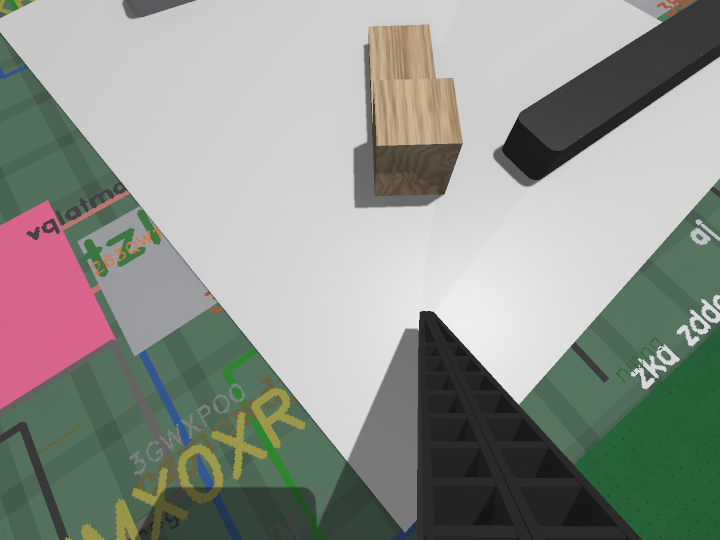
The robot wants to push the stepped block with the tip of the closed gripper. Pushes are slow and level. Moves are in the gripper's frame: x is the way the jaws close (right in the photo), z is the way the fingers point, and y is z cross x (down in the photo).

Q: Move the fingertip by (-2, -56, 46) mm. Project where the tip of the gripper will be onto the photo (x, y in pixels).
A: (412, 169)

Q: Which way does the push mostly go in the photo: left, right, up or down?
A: up

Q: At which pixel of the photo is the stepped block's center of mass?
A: (407, 116)

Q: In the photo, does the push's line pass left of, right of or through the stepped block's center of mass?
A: Through it

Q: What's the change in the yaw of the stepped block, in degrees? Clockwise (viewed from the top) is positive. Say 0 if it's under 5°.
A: 0
